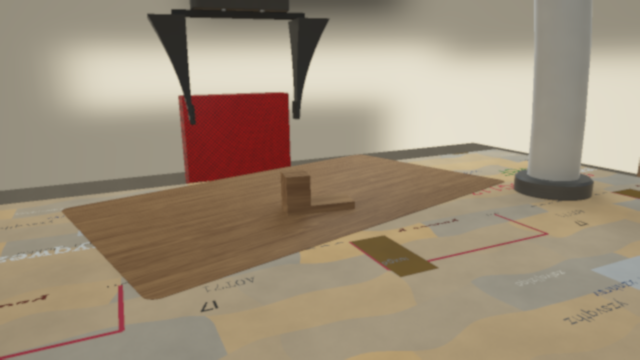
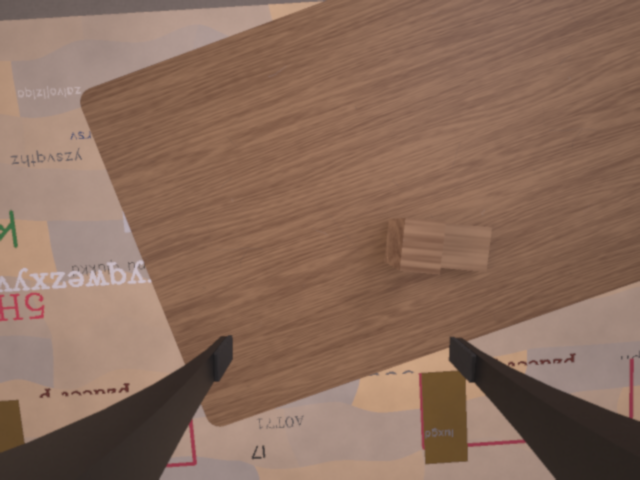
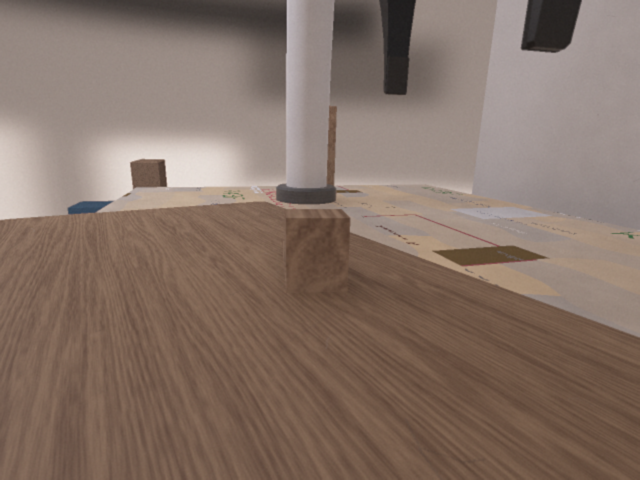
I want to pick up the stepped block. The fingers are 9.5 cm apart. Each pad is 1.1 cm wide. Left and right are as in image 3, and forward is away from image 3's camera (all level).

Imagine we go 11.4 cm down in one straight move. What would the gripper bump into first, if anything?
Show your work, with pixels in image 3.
Path of the gripper's tip: [445, 79] to [418, 335]
Height above the table: 10.8 cm to -0.6 cm
After 10.9 cm, a finger hits the table at [373, 286].
Answer: The table
